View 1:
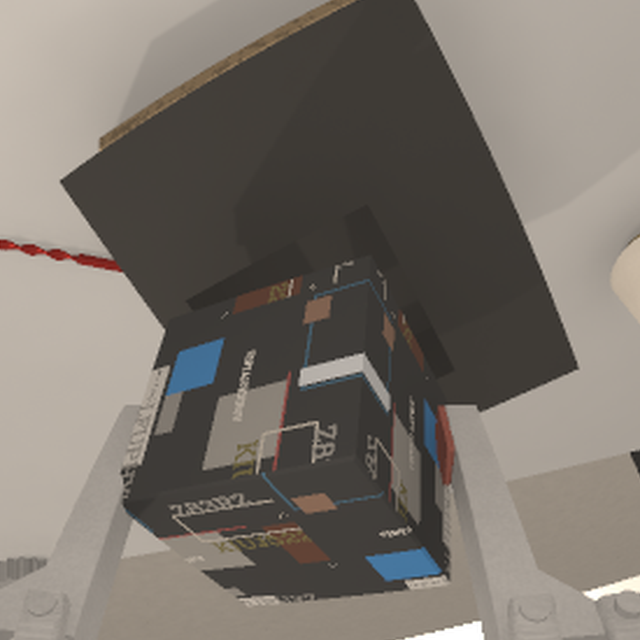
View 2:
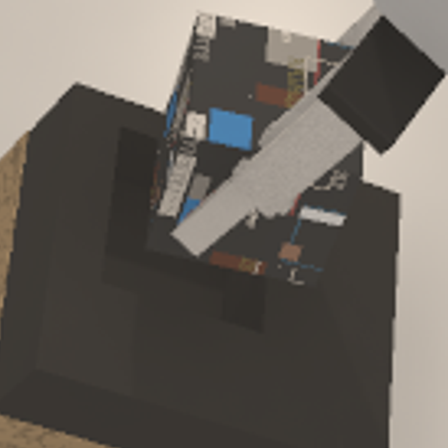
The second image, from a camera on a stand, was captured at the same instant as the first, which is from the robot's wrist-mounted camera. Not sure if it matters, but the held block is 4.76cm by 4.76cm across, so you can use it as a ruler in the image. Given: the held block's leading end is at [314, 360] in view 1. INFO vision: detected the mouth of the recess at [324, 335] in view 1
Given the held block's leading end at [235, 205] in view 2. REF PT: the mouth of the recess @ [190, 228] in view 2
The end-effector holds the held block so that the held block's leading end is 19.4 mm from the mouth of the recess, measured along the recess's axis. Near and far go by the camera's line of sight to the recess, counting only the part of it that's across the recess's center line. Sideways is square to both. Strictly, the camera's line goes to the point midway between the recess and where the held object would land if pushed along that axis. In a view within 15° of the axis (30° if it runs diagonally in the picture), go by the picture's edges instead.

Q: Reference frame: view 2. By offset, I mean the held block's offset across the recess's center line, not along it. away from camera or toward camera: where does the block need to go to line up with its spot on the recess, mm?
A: toward camera, 2.5 mm

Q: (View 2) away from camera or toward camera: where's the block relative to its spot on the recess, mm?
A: away from camera, 2.5 mm

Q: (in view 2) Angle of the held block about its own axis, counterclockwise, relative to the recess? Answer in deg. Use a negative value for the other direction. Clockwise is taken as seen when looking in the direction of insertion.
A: -4

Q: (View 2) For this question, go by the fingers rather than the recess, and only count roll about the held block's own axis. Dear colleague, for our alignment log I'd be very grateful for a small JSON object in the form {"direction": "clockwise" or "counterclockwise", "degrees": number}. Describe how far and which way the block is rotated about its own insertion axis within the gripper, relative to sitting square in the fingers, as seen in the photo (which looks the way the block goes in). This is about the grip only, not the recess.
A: {"direction": "counterclockwise", "degrees": 25}

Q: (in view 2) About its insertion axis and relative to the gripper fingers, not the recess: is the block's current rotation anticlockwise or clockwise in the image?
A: anticlockwise

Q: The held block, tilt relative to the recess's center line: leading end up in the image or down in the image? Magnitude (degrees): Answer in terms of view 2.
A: 19 degrees down

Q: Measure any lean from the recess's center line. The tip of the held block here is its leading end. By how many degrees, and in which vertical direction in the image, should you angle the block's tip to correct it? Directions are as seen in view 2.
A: 19° up

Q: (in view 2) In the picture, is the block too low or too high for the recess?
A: It's too low in the picture.

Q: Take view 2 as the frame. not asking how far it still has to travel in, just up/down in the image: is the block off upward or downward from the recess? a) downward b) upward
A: a
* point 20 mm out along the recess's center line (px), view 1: [323, 375]
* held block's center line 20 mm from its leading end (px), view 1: [304, 431]
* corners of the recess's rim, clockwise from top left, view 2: [120, 126], [275, 178], [262, 333], [100, 282]
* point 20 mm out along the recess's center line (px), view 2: [223, 200]
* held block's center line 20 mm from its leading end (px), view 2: [253, 157]
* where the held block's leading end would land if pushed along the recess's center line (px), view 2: [203, 232]
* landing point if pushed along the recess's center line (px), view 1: [315, 322]

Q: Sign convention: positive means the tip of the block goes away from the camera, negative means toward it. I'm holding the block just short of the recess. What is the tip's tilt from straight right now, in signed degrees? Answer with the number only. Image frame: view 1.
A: -19

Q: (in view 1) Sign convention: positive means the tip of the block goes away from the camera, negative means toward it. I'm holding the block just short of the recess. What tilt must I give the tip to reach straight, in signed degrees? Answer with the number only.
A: 19
